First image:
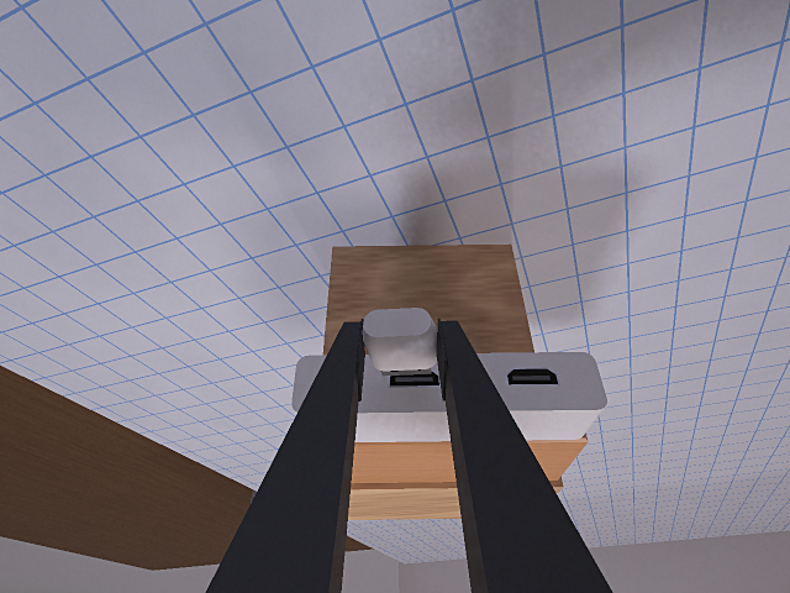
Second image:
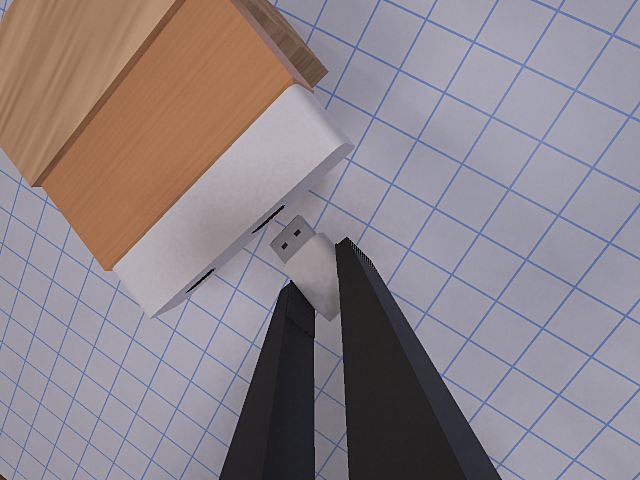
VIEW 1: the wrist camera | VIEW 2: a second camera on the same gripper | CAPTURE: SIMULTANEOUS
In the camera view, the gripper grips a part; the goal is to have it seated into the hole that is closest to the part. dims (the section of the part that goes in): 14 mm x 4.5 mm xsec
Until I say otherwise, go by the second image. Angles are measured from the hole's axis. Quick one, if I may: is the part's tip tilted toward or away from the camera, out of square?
Away

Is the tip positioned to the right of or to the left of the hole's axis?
Right

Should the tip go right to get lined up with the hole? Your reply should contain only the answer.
No

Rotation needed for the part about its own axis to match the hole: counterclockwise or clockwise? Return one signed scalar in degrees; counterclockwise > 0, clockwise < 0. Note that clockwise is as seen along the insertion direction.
0.4

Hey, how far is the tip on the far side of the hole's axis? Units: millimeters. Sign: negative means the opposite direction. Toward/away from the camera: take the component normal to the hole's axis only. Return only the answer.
-0.9
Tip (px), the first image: (406, 367)
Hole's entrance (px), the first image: (414, 378)
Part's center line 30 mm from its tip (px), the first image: (397, 325)
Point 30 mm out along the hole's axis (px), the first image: (417, 320)
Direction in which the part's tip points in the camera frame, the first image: [0.09, 0.46, 0.88]
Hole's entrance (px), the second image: (269, 218)
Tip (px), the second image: (286, 229)
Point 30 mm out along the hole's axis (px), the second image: (326, 291)
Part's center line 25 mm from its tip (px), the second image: (334, 288)
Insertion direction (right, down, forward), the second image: [-0.62, -0.78, 0.06]
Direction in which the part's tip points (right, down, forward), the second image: [-0.62, -0.74, 0.26]
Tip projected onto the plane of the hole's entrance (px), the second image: (274, 214)
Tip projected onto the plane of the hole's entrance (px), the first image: (406, 378)

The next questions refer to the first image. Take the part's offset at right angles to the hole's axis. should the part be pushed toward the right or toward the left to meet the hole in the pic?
toward the right

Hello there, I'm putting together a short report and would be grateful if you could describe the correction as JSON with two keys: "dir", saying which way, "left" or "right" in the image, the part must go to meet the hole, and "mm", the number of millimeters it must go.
{"dir": "right", "mm": 2.3}

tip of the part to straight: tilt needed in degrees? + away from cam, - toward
-10.7°

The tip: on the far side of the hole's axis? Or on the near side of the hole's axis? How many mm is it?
Near side, 0.2 mm
